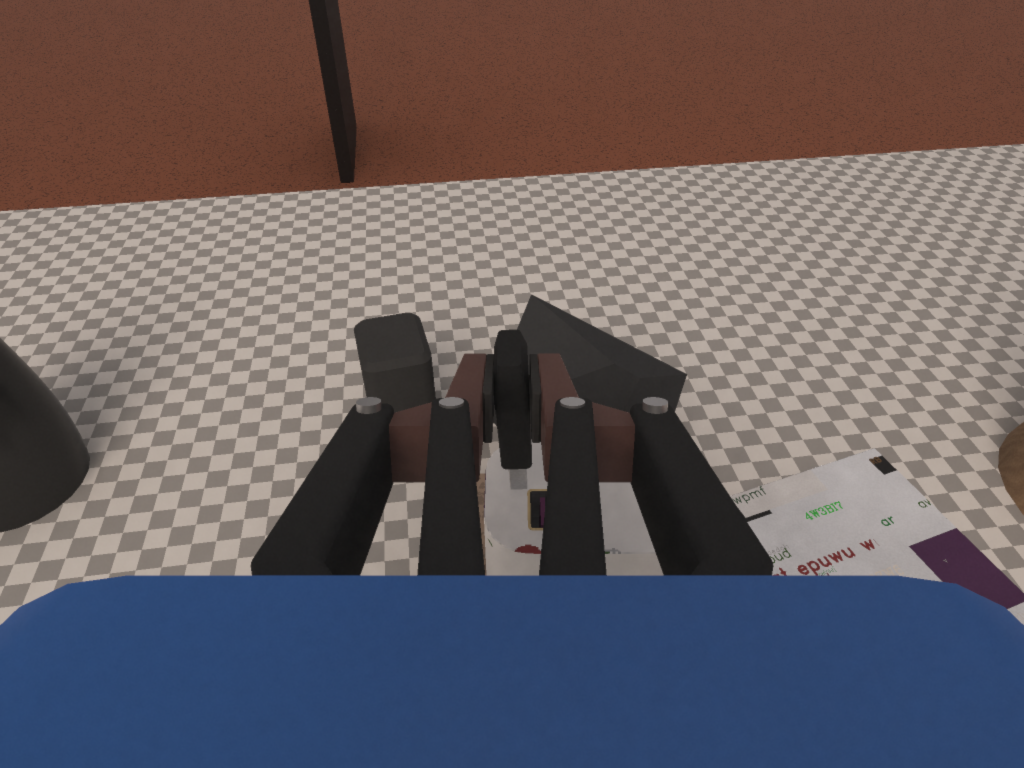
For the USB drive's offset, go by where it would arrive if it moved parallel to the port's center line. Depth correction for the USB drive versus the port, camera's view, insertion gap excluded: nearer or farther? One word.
nearer
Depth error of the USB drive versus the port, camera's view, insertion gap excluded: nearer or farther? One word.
farther
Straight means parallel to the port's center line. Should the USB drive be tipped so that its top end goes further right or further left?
right
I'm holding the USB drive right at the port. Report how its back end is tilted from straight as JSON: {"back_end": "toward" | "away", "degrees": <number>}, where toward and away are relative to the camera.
{"back_end": "toward", "degrees": 4}
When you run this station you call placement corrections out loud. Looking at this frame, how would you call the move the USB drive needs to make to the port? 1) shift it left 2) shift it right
2
